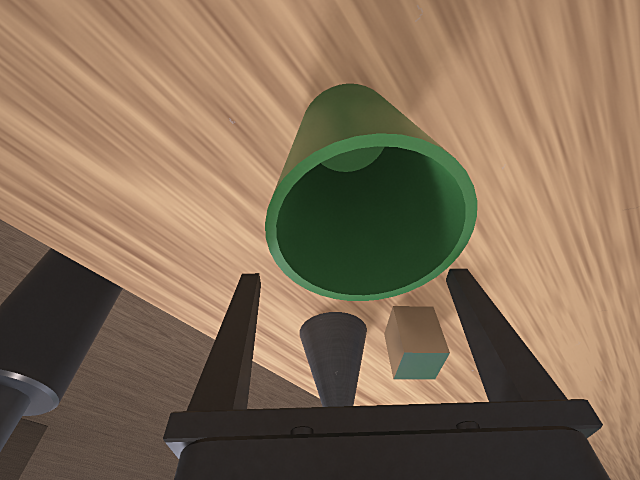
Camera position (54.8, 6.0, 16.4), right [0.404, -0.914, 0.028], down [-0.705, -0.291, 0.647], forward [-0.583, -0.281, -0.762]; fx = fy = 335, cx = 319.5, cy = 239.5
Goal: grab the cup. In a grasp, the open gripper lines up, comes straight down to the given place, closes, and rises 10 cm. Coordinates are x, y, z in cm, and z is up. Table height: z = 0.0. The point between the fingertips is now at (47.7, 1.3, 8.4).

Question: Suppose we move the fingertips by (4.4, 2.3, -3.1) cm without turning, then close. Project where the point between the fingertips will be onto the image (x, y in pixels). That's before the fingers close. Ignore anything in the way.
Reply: (344, 98)

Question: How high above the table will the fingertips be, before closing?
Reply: 5.3 cm

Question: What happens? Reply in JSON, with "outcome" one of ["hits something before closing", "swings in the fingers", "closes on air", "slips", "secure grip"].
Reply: {"outcome": "slips"}
